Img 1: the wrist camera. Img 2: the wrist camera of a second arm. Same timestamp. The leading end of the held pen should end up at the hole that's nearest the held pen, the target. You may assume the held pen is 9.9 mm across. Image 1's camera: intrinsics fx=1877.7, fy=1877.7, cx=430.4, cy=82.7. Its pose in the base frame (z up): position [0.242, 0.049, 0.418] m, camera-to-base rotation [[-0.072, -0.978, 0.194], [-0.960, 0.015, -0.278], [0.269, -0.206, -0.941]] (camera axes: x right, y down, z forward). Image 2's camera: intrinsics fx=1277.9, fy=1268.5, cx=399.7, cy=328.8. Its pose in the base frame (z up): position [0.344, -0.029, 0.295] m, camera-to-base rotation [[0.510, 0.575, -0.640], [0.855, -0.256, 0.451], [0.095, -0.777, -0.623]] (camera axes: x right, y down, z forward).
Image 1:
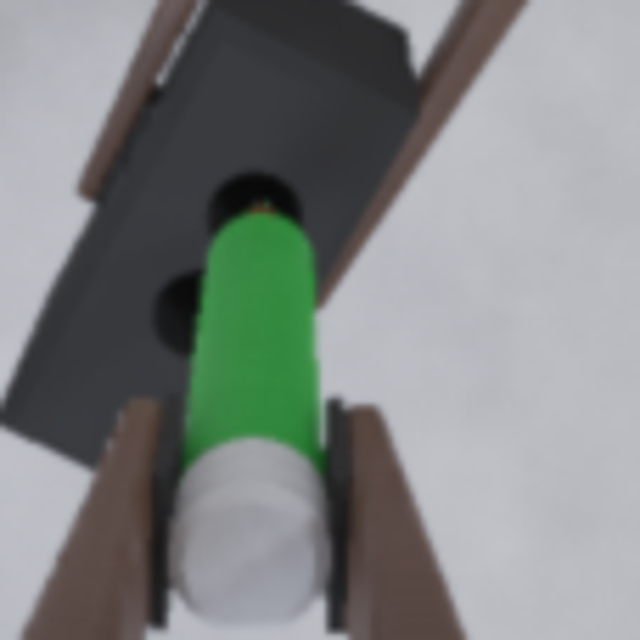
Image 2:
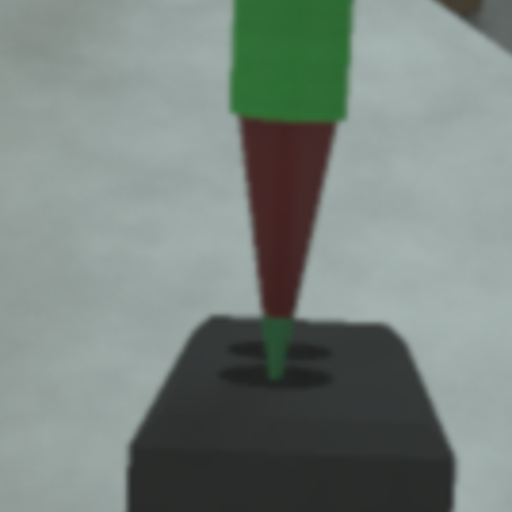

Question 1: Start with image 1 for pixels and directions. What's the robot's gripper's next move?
Tilt the held pen's rear end 5° to the far side, pivoting on its leading end. Move the held pen 0.6 mm left and 1.5 mm to the far side. Then slide it straight in.
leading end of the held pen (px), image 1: (262, 206)
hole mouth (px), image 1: (254, 217)
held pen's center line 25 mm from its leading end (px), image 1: (260, 269)
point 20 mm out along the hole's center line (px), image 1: (244, 283)
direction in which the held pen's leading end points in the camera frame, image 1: [-0.08, -0.17, 0.98]
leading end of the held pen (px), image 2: (275, 377)
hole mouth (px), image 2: (276, 376)
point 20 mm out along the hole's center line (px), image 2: (287, 152)
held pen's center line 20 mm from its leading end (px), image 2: (286, 151)
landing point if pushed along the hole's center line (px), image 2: (275, 379)
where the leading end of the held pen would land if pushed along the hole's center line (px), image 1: (262, 206)
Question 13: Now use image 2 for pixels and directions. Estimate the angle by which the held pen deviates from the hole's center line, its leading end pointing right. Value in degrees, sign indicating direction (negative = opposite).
0
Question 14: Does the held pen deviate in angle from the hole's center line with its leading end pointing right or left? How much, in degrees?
0°
